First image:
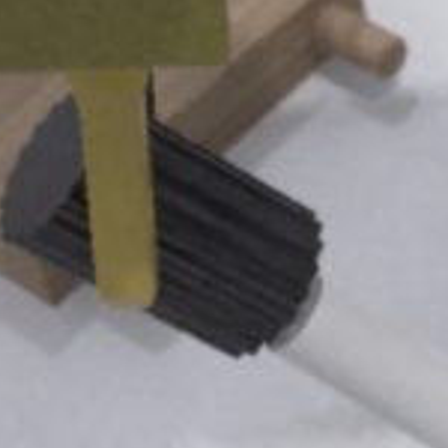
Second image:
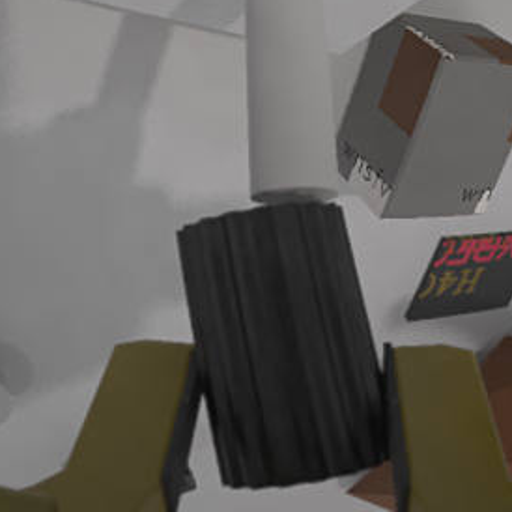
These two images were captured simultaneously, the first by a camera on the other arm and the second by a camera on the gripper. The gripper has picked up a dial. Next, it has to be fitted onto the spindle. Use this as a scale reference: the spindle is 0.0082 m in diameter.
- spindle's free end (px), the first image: x=294, y=312
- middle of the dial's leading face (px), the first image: x=270, y=282
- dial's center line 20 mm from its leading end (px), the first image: x=84, y=181
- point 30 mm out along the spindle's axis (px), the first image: x=5, y=132
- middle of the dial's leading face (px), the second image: x=259, y=223
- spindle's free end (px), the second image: x=294, y=197
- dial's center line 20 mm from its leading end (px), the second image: x=303, y=434
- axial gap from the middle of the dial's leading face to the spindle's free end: 2.3 mm
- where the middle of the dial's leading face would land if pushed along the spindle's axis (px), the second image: x=258, y=198
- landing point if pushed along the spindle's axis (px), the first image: x=290, y=295

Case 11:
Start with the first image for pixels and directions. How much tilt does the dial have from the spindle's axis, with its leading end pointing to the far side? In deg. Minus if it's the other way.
+7

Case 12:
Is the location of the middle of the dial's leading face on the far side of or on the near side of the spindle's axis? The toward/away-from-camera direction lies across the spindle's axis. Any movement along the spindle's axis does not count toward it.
far side

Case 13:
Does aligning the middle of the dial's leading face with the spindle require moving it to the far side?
no

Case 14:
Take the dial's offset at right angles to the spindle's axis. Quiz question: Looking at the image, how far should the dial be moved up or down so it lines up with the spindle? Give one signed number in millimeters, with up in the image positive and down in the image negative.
-1.1 mm
